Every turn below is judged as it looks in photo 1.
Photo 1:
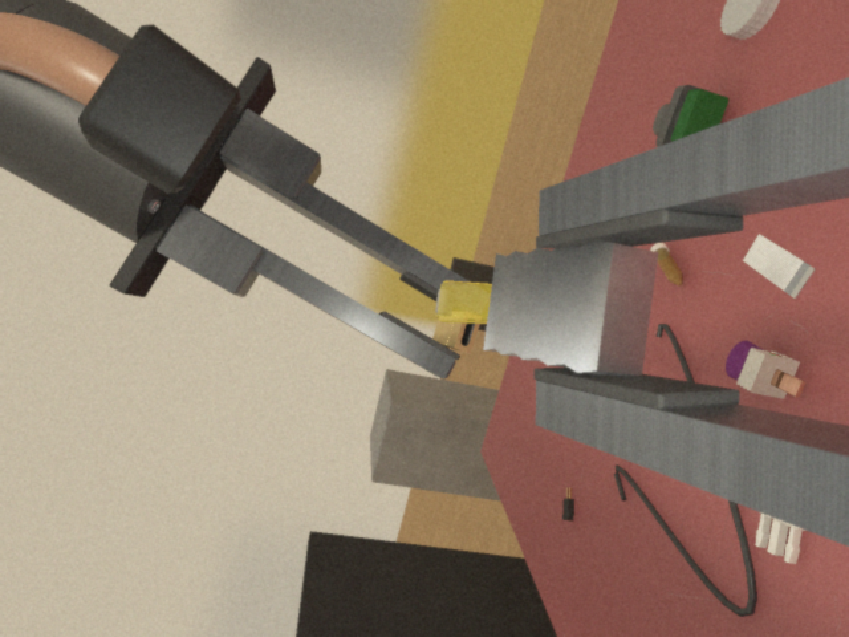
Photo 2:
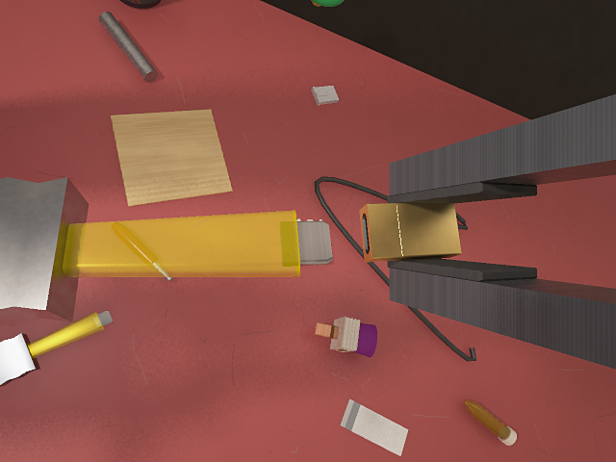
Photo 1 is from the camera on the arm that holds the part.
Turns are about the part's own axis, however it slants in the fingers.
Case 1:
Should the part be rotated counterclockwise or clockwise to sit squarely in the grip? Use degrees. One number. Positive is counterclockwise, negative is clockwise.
6.8
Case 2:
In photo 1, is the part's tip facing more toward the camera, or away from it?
away
